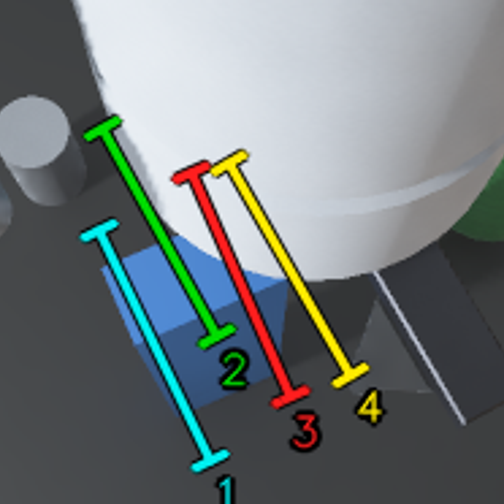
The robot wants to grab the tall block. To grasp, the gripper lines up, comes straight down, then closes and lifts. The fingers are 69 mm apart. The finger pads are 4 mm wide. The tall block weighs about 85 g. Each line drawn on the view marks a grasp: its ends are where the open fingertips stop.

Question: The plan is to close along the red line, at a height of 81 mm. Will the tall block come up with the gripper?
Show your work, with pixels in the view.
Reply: Open fingertips: [191, 172] and [290, 396]
Way in: clear.
The fingers overlap it by 43 mm from their tips.
Width at the pads: 20 mm
Once gripped, the pads press on it head-on.
Weight: about 85 g
Center of mass: [207, 331], 13 mm horizontally from the middle of where it's gripped
The pads can hold that.
Answer: Yes
